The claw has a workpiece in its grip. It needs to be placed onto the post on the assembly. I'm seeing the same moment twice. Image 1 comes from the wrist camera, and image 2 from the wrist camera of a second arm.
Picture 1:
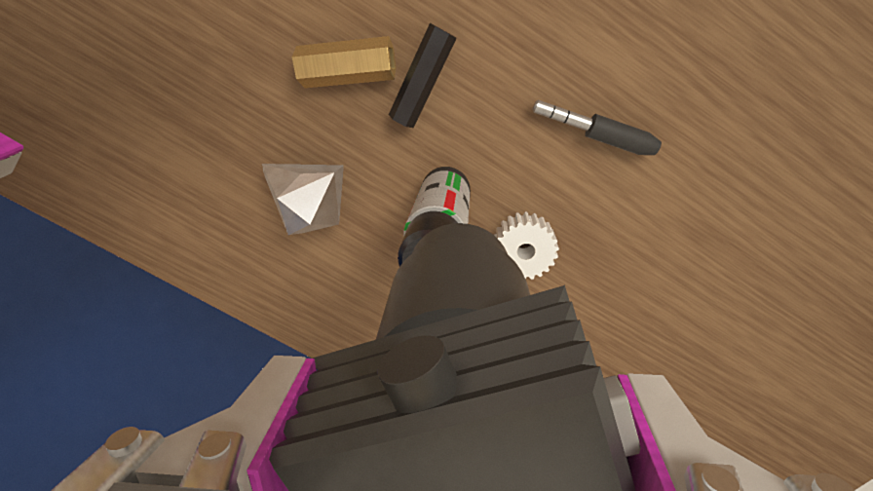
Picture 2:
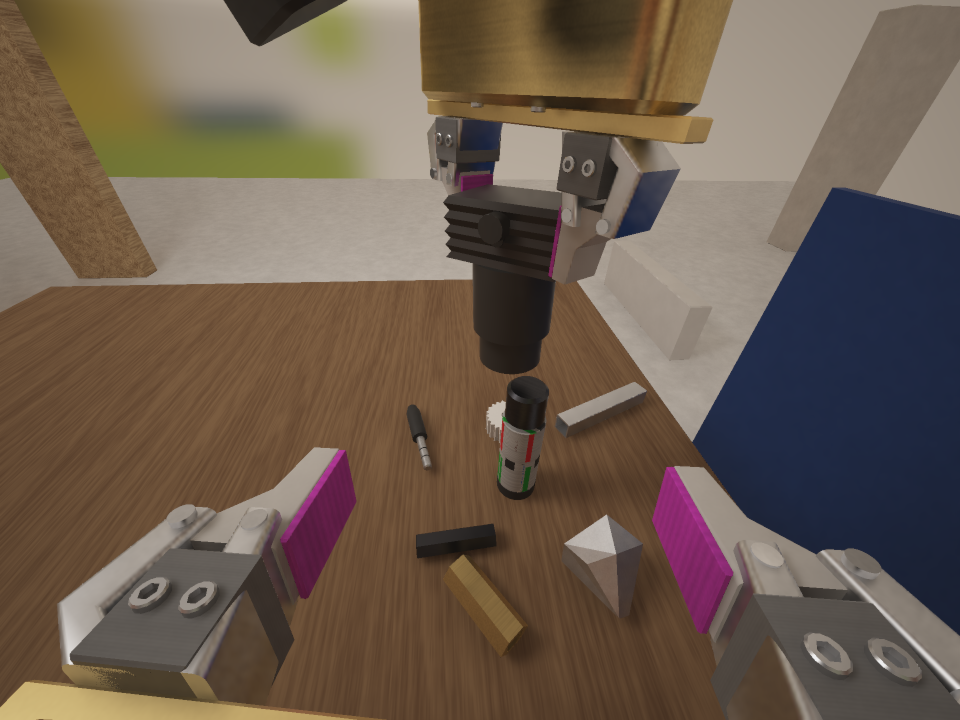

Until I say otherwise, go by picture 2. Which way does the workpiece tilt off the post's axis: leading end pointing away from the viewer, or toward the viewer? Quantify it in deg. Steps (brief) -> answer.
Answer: If it were straight, the workpiece would be seen about 54° from end-on
It's seen about 56° from end-on
Its back end leans 56 - 54 = 2° away from the viewer, so its leading end points toward the viewer
Final answer: 2° toward
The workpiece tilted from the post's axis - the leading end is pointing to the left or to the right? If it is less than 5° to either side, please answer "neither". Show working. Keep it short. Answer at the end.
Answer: Leading end at (509,356)
50 mm back along its center line: (514,269)
If it were straight, that would be at (517,271)
The difference has a component of 2.9 px to the left
At about 2.11 px/mm, that's 2.9 / 2.11 = 1.4 mm
Its back end leans asin(1.4 / 50) = 2° that way, so its leading end points to the right
Final answer: neither
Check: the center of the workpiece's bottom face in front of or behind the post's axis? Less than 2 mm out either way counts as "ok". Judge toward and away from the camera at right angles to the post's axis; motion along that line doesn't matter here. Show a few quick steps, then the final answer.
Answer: Picture 2: leading end at (509,356), post at (528,386)
Picture 1: leading end at (459,270), post at (429,261)
Let g be the gap along the axis, d the offset away from picture 2's camera, and s the offset to the right in picture 2
s ≈ -12.3 mm
In picture 2 it looks 15.3 mm out along the axis: 0.76 g + 0.64 d + 0.02 s = 15.3
In picture 1 it looks 10.4 mm across the axis (right is positive): 0.84 d - 0.54 s = 10.4
Solving: g = 16.7 mm, d = 4.5 mm
Final answer: behind
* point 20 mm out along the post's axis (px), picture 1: (422,288)
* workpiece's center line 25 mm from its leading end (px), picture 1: (459,310)
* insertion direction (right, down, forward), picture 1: [0.09, -0.40, 0.91]
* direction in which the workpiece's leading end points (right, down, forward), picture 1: [0.05, -0.40, 0.91]
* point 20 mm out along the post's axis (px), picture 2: (532,358)
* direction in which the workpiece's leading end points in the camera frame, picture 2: [0.00, 0.82, 0.57]
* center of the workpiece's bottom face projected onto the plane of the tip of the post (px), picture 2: (507,379)
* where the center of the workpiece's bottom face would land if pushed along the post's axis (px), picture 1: (461,249)
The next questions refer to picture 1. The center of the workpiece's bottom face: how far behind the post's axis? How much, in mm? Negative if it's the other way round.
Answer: -7.1
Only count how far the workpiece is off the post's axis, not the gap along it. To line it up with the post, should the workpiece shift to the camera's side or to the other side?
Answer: the other side
